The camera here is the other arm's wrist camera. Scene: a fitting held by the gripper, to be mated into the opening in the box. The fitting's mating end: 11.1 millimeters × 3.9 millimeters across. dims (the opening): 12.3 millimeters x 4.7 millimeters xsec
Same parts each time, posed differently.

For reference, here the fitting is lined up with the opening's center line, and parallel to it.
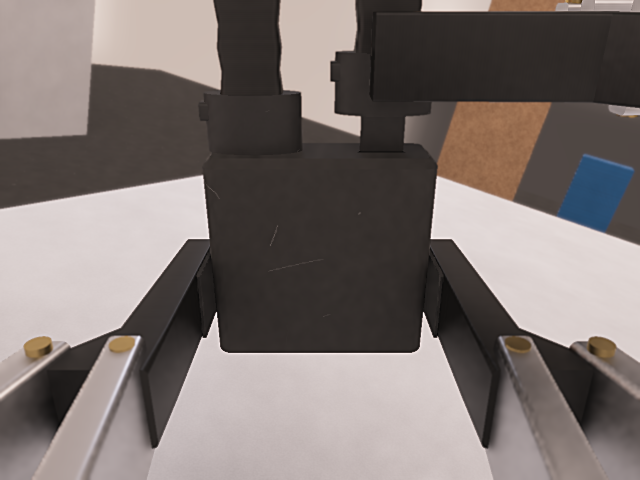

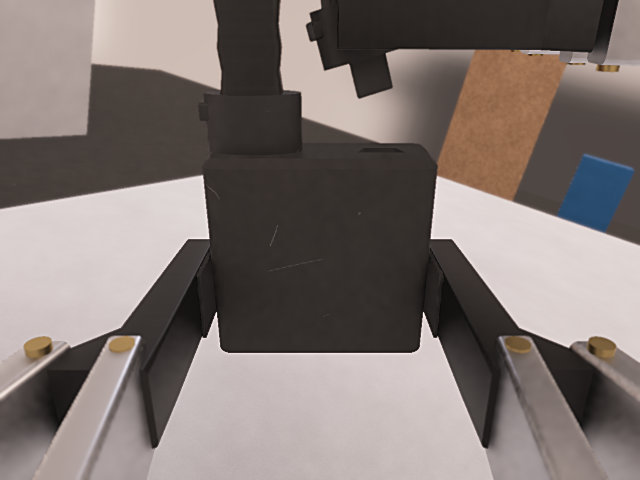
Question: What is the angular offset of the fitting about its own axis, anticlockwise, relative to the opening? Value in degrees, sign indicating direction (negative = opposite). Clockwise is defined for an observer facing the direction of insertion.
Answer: +24
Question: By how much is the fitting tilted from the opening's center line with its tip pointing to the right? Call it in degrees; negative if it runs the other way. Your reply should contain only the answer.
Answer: +16
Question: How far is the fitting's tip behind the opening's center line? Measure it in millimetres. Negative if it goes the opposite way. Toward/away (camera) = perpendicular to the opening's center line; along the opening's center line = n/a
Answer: +14
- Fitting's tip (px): (372, 94)
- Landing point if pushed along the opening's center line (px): (370, 137)
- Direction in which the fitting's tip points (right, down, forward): [0.26, 0.91, 0.32]

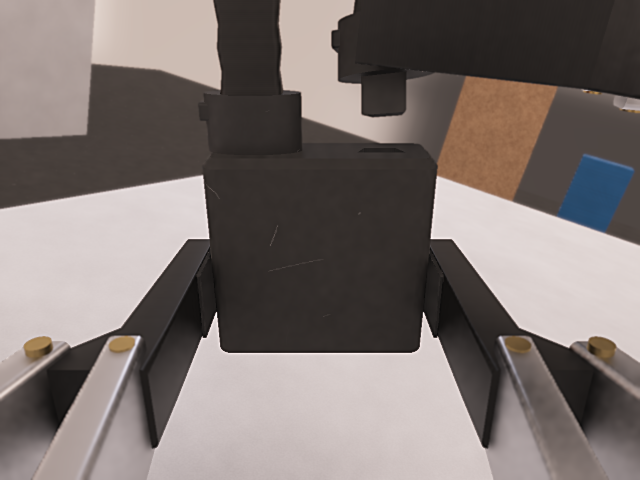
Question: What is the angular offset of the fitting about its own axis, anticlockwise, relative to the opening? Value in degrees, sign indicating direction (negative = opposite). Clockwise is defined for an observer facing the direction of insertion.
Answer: -21
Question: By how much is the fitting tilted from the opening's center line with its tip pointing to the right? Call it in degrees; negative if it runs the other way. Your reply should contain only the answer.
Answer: +3
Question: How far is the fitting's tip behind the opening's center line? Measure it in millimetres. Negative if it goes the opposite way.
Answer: -4
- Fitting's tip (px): (385, 115)
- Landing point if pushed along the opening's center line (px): (383, 154)
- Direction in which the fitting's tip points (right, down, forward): [0.00, 1.00, 0.03]
